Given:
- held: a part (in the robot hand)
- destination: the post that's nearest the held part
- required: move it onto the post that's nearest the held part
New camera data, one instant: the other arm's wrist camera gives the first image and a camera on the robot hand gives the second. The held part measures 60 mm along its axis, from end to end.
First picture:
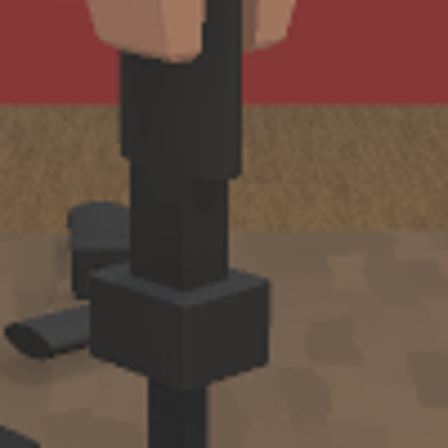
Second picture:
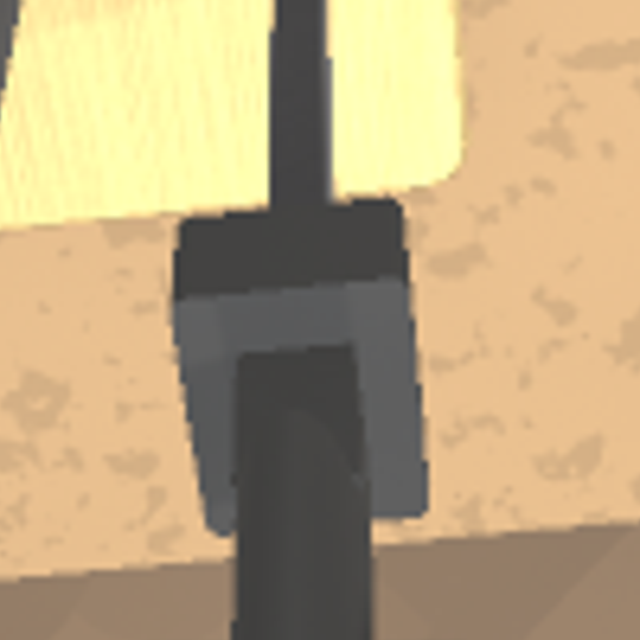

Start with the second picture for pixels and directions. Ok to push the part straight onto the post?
Yes. It's lined up and straight, so guide it straight on.
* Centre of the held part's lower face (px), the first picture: (178, 359)
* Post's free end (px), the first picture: (178, 382)
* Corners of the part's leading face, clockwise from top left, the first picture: (85, 355), (172, 328), (273, 364), (185, 394)
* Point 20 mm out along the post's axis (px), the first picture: (178, 226)
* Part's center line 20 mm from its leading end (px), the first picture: (178, 202)
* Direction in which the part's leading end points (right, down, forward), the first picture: [0.02, 0.96, 0.27]
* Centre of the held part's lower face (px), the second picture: (303, 324)
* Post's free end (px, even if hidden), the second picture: (303, 301)
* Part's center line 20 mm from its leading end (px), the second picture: (304, 498)
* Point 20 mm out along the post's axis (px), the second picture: (304, 470)
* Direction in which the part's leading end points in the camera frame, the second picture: [-0.01, -0.64, 0.77]
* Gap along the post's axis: 2.9 mm
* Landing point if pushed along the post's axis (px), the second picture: (303, 301)
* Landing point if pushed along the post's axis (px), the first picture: (178, 382)
